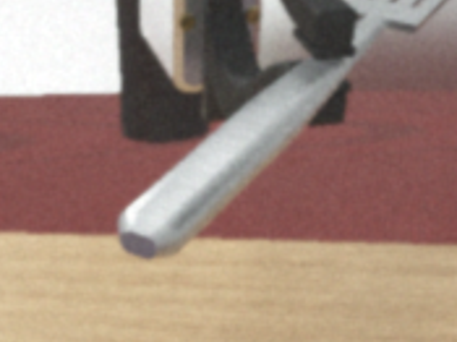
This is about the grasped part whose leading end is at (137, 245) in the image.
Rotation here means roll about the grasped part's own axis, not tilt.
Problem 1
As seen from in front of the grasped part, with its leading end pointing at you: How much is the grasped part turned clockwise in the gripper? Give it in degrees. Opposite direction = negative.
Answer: 3
